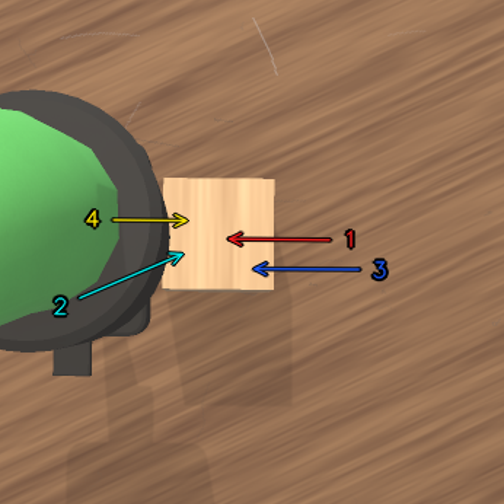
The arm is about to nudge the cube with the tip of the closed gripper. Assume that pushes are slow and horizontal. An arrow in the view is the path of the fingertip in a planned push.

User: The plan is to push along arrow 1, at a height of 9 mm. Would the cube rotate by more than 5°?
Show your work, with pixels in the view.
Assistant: The push goes from (329, 240) to (229, 239).
In the view, it goes mostly left.
The center of mass is at (217, 237).
The push's line passes through the center of mass.
Pushing left, through the center of mass, slides it with almost no turn.
Answer: No
